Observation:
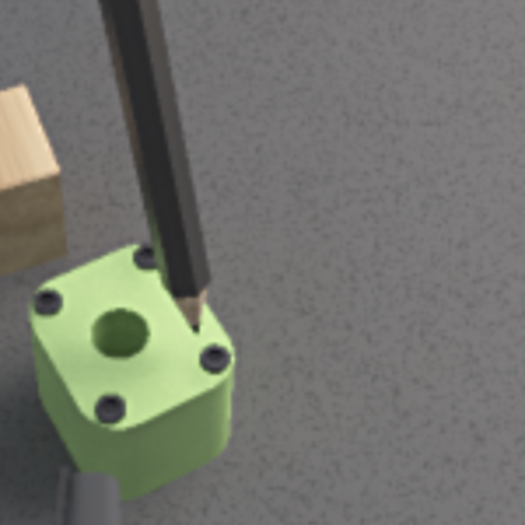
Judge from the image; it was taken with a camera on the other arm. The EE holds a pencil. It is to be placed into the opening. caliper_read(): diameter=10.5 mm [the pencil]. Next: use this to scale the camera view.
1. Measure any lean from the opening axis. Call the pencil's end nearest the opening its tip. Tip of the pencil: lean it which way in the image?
Left
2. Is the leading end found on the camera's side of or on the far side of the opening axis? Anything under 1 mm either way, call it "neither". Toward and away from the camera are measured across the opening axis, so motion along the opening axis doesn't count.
Camera's side
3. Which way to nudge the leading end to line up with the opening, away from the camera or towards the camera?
Away
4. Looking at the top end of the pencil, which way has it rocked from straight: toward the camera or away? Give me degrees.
Away from the camera, 11.2°
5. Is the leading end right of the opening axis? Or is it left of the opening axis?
Right
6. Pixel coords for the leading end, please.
[196, 332]
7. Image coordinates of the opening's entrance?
[119, 333]
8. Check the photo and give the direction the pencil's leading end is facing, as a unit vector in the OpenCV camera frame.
[0.14, 0.77, 0.62]
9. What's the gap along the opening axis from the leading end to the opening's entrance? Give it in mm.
8.5 mm
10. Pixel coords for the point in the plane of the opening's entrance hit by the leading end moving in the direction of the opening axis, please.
[196, 354]
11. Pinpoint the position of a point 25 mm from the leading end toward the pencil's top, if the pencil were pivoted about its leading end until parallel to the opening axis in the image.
[198, 265]
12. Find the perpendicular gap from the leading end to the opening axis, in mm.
17.5
